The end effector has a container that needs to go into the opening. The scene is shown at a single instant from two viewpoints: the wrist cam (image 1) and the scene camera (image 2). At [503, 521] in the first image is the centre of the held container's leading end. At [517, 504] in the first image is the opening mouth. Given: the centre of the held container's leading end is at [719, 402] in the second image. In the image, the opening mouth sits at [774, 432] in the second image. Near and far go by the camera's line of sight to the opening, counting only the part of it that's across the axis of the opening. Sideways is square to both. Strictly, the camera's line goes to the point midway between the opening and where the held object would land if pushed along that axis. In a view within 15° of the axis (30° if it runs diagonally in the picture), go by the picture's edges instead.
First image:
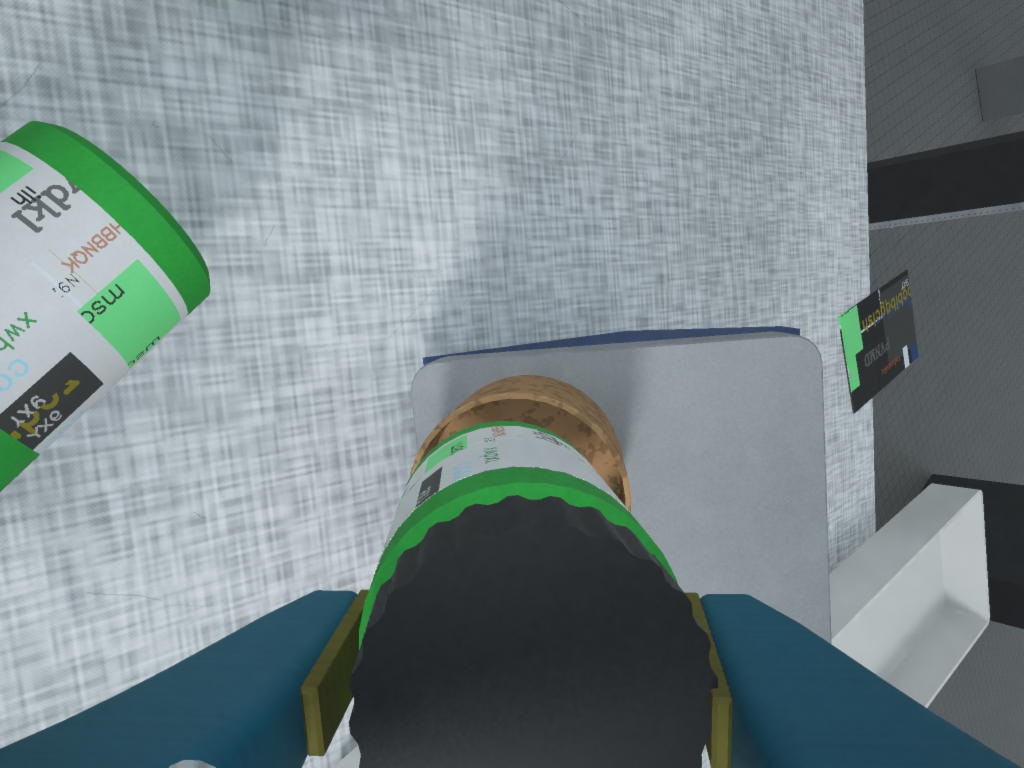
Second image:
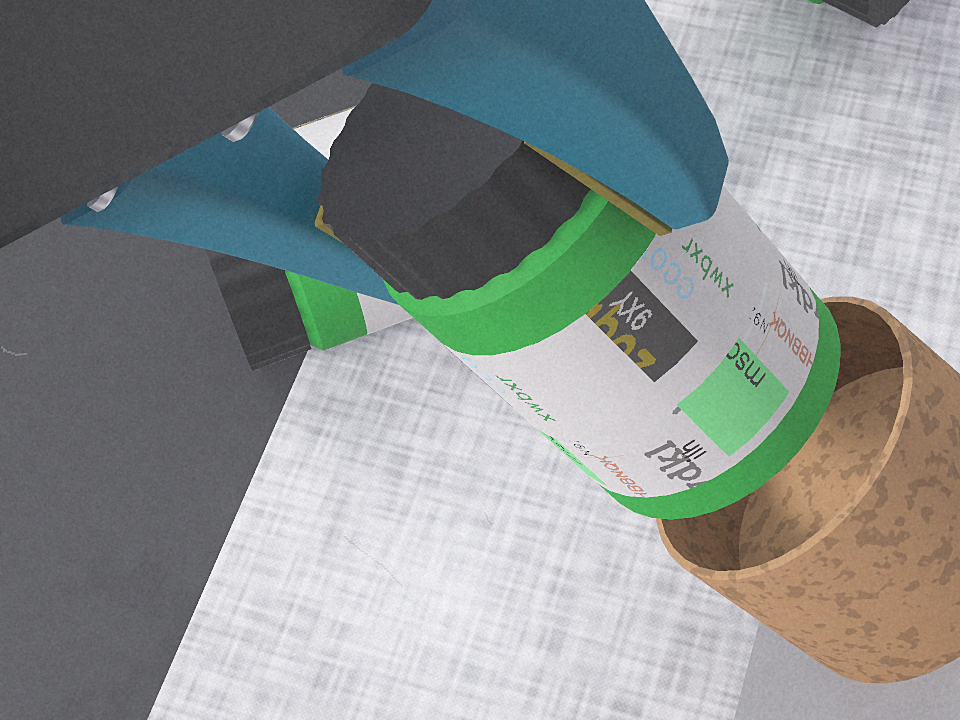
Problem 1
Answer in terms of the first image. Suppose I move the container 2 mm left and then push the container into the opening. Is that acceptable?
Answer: Not yet. That move goes the wrong way. Tilt the container's back end 9° left and 4° to the far side, pivoting on its leading end. Shift the container 2 mm right. Then slide it straight in.
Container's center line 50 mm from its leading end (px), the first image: [523, 633]
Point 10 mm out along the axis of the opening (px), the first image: [512, 519]
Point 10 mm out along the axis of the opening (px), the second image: [730, 398]
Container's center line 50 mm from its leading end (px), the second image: [518, 196]
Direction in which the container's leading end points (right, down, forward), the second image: [0.61, 0.55, 0.57]
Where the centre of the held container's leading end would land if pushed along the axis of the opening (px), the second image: [764, 436]
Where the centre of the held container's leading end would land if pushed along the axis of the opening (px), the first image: [508, 507]
